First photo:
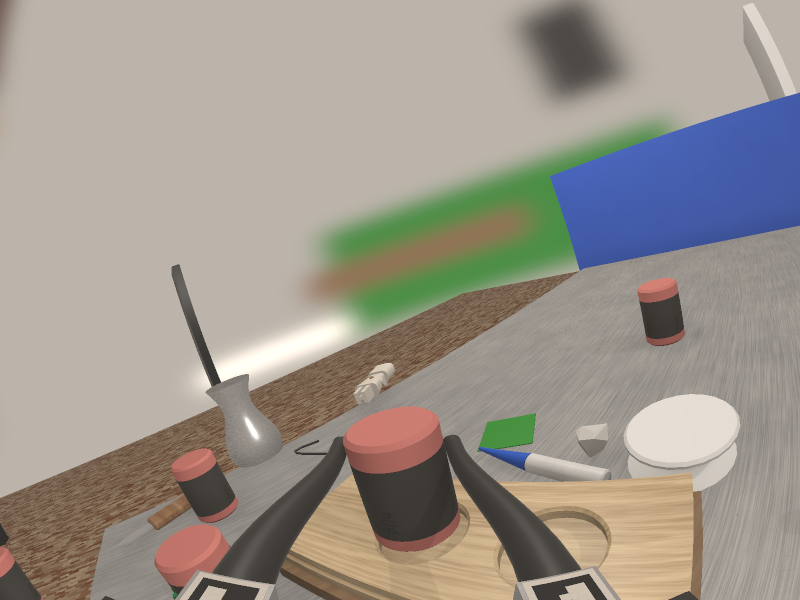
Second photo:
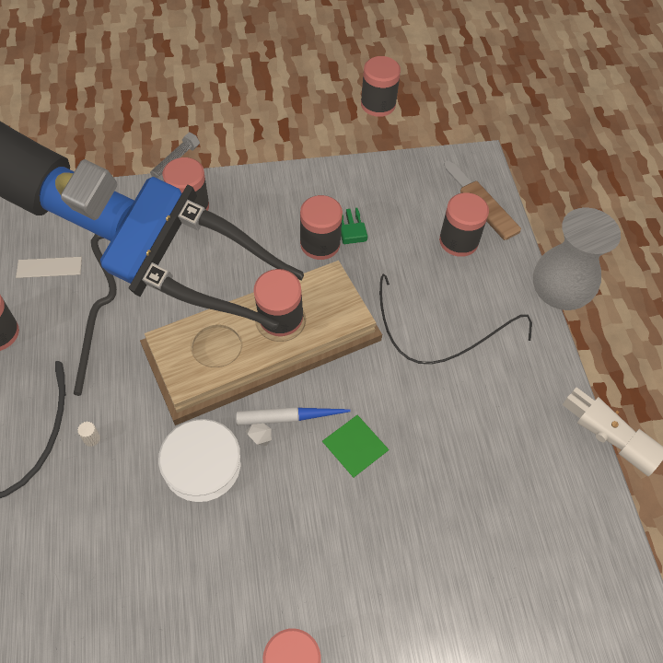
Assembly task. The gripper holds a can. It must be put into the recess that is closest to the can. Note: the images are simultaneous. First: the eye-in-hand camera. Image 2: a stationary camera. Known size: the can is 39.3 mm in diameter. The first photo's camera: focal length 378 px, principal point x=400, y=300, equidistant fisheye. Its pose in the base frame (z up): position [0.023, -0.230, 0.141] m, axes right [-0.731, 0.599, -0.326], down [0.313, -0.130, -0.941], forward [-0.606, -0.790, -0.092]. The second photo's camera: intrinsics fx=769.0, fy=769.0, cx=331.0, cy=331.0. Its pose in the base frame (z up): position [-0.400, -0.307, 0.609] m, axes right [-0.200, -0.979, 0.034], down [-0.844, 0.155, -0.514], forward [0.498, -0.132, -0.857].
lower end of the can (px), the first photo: x=417, y=525
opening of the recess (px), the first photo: x=421, y=529
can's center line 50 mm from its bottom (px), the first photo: x=391, y=431
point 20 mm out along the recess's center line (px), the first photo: x=407, y=497
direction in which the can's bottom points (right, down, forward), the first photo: [0.23, 0.97, 0.08]
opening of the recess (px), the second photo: x=280, y=319
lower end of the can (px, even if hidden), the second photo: x=281, y=317
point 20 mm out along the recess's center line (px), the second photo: x=280, y=307
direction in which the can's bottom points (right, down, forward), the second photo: [0.00, 0.43, 0.90]
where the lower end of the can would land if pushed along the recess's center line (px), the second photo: x=281, y=318
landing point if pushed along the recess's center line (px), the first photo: x=419, y=529
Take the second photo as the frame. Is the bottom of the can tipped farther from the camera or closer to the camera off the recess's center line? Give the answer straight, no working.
farther
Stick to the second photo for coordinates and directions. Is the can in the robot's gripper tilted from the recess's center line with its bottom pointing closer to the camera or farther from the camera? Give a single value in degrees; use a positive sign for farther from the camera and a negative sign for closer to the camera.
+5
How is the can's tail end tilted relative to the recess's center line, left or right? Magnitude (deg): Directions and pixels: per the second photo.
left, 2°
